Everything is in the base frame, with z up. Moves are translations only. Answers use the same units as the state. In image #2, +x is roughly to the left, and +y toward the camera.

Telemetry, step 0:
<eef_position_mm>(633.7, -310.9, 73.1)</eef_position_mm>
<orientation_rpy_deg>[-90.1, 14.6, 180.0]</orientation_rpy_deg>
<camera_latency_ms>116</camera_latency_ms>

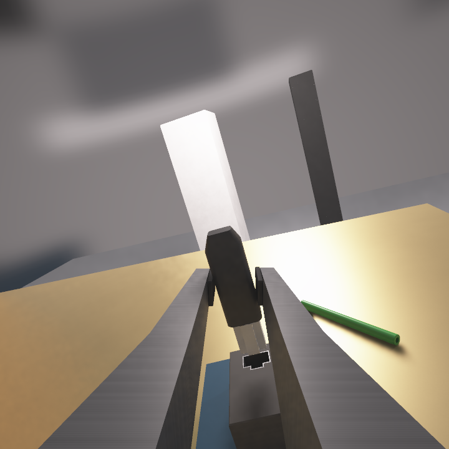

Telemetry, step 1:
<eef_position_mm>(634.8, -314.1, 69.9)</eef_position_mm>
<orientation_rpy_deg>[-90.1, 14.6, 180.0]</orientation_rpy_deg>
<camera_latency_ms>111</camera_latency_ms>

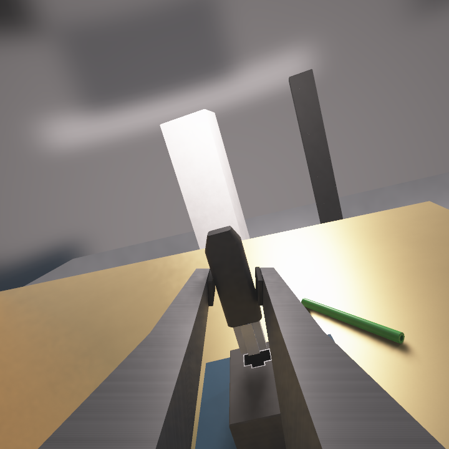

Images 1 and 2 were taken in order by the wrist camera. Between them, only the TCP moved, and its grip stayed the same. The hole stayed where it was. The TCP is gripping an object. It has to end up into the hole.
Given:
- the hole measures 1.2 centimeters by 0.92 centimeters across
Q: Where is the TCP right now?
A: (634.8, -314.1, 69.9)
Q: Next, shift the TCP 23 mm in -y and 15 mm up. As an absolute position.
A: (634.8, -337.1, 84.9)
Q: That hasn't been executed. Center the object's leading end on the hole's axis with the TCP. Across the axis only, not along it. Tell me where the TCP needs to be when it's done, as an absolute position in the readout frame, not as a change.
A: (634.6, -314.1, 69.9)
